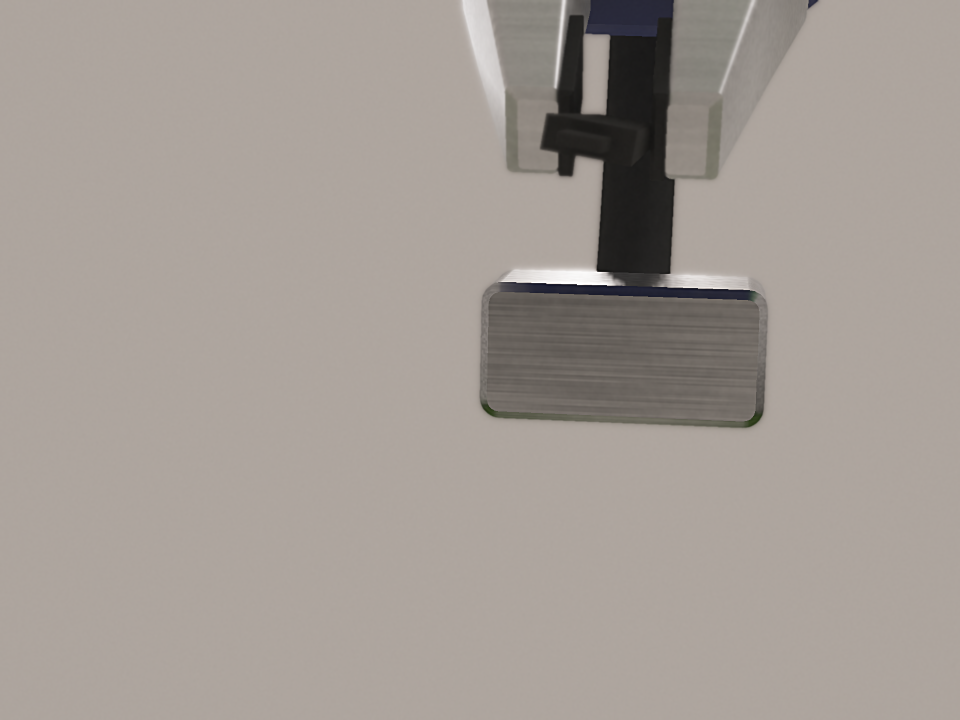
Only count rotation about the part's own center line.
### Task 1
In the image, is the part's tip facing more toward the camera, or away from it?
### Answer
Toward

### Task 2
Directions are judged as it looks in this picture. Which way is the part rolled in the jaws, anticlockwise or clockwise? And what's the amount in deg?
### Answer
Clockwise, 8.4 degrees

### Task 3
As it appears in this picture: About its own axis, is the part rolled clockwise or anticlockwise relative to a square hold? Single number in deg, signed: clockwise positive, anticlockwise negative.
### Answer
+8.4
